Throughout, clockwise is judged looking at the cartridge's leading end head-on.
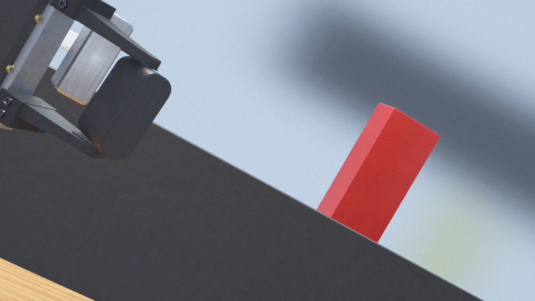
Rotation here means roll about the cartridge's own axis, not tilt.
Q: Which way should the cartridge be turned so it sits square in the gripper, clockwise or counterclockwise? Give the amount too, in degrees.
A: 5° counterclockwise

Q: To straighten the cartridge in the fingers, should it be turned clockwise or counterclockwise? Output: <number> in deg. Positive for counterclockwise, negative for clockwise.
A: 5
